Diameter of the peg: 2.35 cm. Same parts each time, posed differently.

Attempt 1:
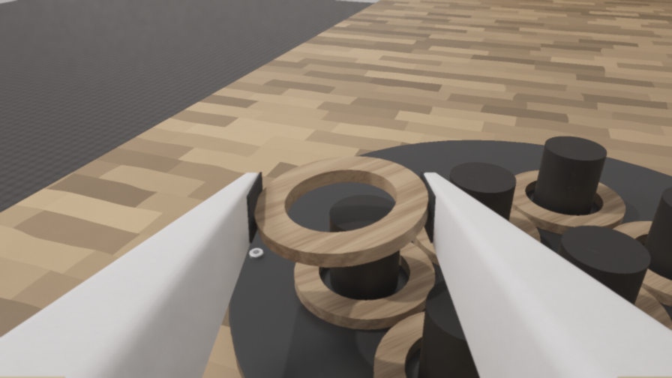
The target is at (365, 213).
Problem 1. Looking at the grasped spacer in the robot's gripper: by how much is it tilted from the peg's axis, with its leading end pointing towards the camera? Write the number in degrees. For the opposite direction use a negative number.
-3
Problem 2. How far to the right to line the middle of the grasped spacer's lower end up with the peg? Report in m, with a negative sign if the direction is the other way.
0.0071
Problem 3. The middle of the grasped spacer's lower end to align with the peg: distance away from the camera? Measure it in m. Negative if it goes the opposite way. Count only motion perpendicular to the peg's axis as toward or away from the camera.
0.0169
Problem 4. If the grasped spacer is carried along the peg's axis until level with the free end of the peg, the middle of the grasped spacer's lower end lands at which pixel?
(342, 243)

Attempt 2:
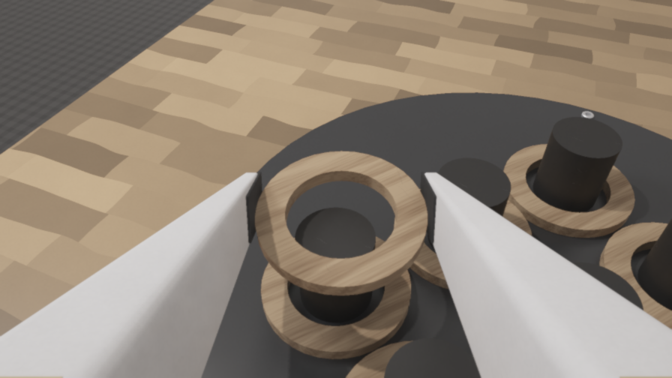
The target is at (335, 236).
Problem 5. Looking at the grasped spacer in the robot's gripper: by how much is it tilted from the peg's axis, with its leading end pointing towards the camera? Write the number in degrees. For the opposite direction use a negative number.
-5
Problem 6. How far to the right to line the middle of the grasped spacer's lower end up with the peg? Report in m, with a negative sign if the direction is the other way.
-0.0018
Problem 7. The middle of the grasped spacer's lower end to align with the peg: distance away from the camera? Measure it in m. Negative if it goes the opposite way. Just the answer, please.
-0.0015
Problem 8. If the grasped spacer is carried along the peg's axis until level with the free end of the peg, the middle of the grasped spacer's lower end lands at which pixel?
(341, 232)

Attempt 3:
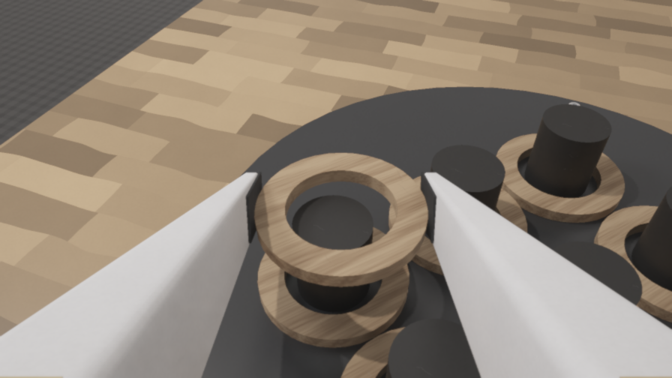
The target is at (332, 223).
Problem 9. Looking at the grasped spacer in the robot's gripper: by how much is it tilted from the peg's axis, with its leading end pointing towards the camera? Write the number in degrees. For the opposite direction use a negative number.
0
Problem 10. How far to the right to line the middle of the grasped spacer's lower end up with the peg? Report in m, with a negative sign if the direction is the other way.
-0.0024
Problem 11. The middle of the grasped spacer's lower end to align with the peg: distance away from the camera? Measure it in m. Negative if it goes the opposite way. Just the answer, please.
0.0005
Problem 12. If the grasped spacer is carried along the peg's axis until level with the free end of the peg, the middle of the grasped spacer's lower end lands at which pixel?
(341, 224)

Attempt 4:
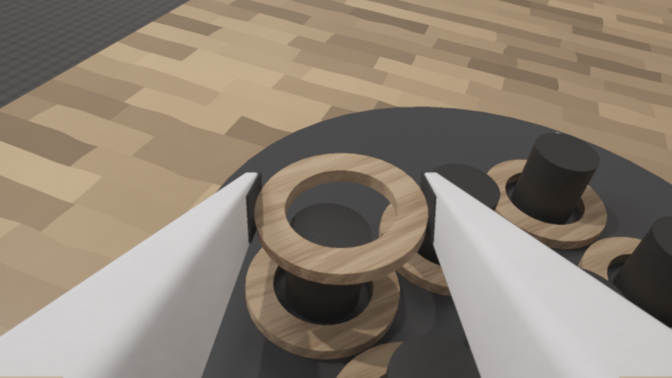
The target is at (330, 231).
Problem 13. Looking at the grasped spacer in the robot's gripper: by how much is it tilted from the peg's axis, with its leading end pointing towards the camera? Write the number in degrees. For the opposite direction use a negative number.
-1
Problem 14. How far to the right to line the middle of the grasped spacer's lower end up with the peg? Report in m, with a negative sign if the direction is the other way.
-0.0024
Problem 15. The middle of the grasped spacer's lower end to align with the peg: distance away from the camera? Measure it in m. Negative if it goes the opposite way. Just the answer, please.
-0.0032
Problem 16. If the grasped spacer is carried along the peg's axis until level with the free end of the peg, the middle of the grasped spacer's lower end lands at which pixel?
(340, 224)

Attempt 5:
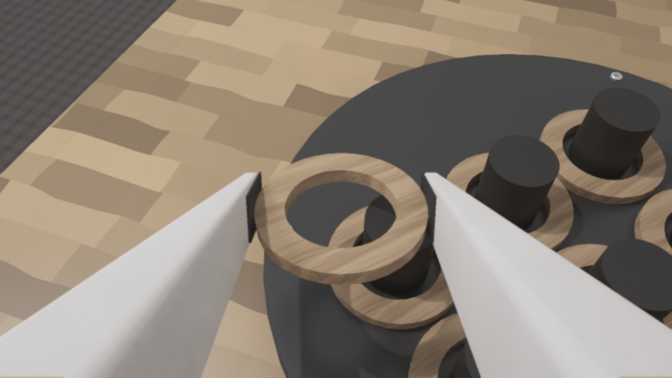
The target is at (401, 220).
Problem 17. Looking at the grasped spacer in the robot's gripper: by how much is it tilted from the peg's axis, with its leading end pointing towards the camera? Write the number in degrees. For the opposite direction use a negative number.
10
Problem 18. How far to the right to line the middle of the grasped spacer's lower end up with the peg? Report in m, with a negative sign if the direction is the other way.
0.0180
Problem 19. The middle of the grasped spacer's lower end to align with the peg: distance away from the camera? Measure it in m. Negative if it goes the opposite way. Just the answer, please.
0.0090
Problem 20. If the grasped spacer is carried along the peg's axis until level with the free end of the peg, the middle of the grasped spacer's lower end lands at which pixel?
(341, 240)

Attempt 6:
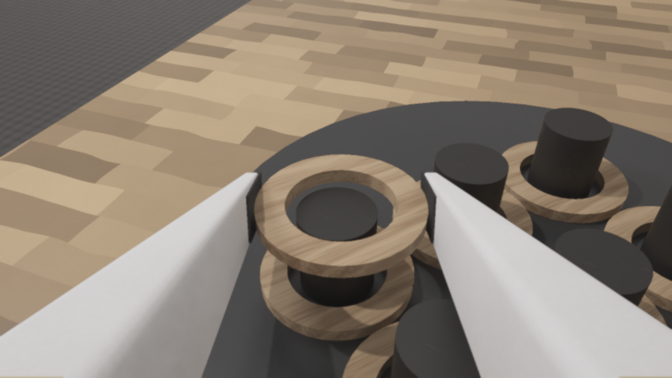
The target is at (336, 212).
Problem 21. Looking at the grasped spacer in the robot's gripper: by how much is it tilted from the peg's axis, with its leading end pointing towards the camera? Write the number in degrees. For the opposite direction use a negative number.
0
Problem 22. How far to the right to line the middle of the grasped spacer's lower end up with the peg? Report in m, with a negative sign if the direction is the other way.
-0.0012
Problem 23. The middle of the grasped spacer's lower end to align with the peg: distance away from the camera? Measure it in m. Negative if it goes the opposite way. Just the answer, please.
0.0016
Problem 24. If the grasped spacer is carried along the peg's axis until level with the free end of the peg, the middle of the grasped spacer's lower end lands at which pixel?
(341, 215)
